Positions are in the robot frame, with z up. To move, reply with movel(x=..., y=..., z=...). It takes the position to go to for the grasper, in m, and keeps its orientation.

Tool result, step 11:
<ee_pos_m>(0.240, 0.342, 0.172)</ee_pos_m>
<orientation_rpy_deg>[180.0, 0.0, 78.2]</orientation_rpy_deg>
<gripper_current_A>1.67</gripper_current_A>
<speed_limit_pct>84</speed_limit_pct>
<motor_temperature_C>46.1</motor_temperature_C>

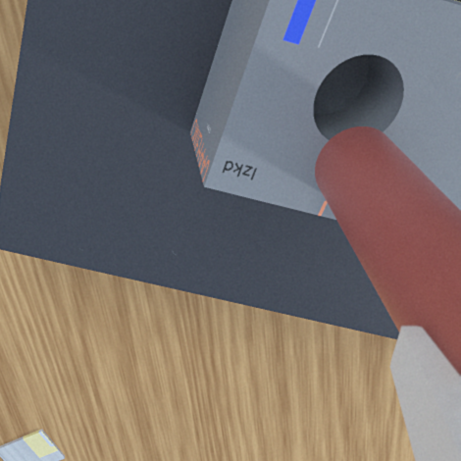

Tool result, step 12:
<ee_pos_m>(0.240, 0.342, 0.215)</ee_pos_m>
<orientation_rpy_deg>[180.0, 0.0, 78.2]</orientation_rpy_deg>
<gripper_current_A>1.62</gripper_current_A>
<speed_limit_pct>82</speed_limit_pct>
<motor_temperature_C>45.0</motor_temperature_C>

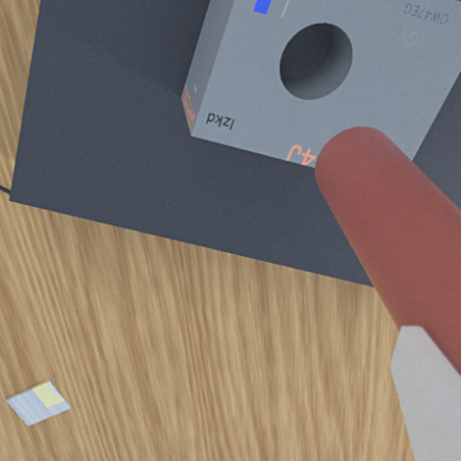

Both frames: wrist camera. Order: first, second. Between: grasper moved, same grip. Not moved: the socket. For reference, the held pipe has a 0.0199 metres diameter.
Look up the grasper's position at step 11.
(0.240, 0.342, 0.172)
